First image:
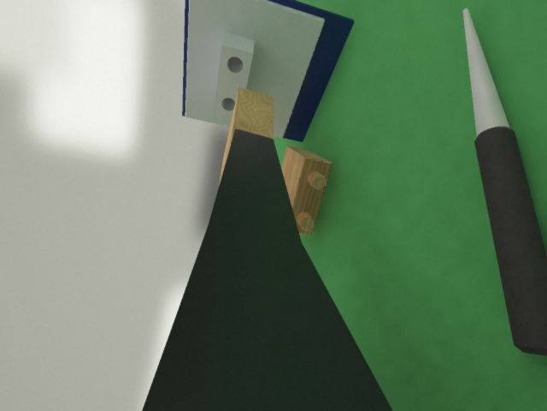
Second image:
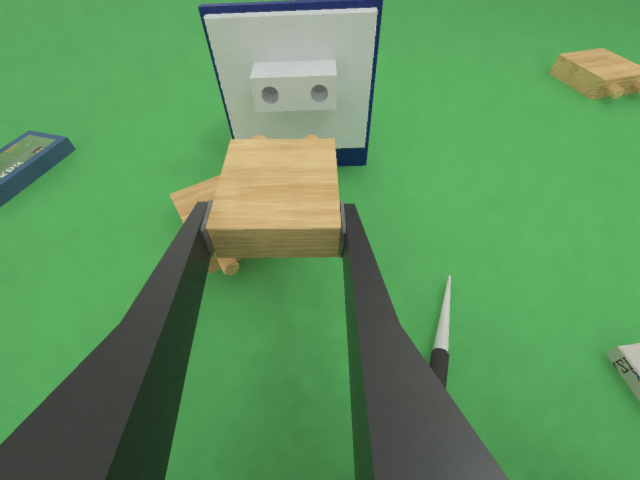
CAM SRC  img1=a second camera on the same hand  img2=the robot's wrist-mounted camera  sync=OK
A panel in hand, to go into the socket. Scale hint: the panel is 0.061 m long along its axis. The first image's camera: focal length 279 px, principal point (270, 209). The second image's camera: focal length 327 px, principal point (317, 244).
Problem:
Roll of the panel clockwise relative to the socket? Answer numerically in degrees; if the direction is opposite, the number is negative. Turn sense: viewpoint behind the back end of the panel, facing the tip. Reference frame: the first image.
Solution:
+2
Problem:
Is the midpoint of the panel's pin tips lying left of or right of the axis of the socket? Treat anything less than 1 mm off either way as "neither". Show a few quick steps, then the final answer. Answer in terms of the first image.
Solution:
Tip at (246, 119), socket at (231, 85)
Gap along the axis ≈ 23.5 mm
Pushed straight in, it lands at (248, 97)
Its miss has a component of 17.9 px right
Scale that way ≈ 1.75 px/mm
Offset = 17.9 / 1.75 = 10.2 mm
Answer: Right
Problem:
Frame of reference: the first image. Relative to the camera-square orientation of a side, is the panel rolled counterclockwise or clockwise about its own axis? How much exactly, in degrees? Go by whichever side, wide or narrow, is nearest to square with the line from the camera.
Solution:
Clockwise, 8°
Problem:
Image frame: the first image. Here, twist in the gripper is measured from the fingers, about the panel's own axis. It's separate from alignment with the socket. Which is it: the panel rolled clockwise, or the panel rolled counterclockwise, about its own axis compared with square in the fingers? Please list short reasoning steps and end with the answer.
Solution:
Across its tip, its midline runs from (239, 118) to (253, 121)
Square in the fingers, that would run from (239, 117) to (253, 121)
So it's rolled about 2° counterclockwise
Answer: Counterclockwise
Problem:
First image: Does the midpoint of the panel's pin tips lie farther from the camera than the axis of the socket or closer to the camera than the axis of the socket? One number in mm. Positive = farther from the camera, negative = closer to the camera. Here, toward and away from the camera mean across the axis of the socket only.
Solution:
+4.9
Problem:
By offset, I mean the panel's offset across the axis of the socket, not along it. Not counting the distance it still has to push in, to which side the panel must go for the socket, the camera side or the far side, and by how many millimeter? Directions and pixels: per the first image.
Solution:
To the camera side, 4.9 mm.
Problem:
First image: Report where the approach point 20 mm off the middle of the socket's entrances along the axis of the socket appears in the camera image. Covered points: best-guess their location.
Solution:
(228, 104)
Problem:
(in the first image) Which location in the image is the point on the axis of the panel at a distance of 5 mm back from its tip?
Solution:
(245, 125)
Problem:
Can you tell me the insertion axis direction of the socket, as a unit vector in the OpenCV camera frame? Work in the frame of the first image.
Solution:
[-0.01, -0.77, 0.64]
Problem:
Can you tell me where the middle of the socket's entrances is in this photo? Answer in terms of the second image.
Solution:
(294, 94)
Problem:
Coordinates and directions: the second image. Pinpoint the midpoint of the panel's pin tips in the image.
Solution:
(285, 141)
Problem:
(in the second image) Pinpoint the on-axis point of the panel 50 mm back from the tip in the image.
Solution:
(278, 220)
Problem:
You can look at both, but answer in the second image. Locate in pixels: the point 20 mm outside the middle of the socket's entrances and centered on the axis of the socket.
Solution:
(293, 116)
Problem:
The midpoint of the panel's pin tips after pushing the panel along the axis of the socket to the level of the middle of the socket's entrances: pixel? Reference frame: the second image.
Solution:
(288, 115)
